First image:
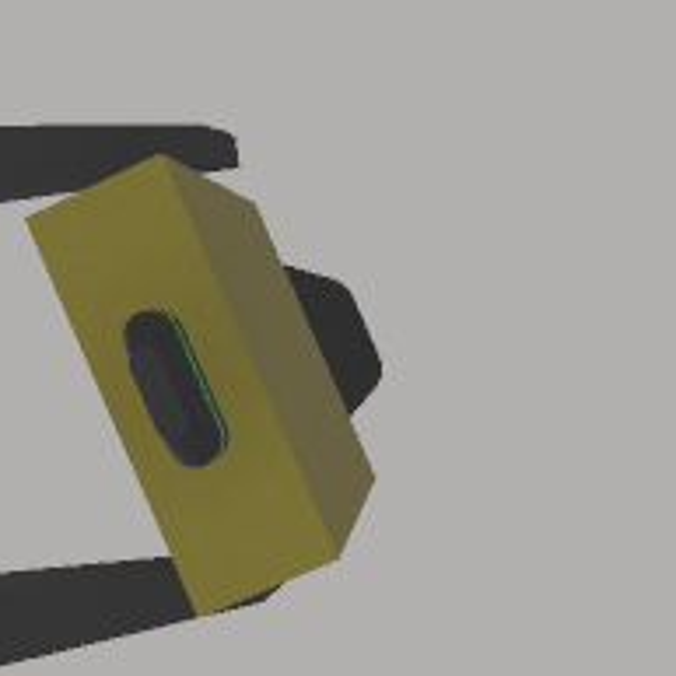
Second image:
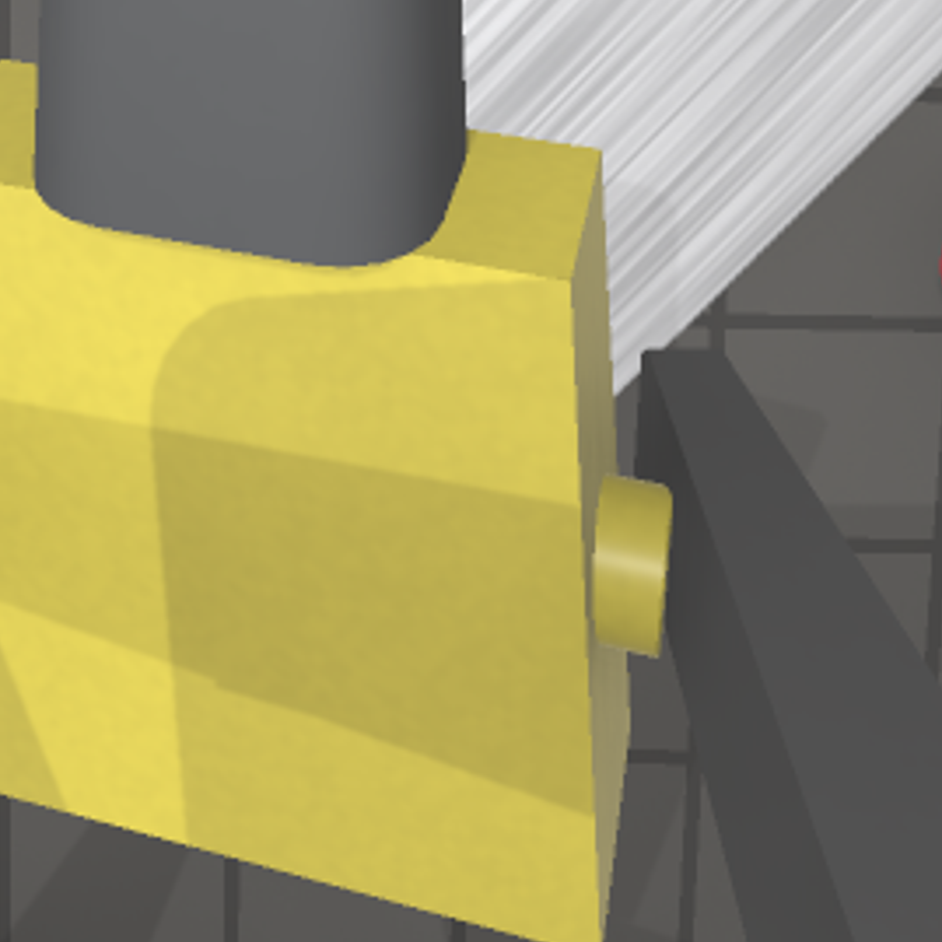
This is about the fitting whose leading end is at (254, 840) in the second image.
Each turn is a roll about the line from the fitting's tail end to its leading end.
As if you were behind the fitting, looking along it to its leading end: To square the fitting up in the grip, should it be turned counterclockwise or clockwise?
counterclockwise
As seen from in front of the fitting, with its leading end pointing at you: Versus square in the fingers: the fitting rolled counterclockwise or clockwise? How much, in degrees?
17° counterclockwise
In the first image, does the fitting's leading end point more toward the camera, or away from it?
toward
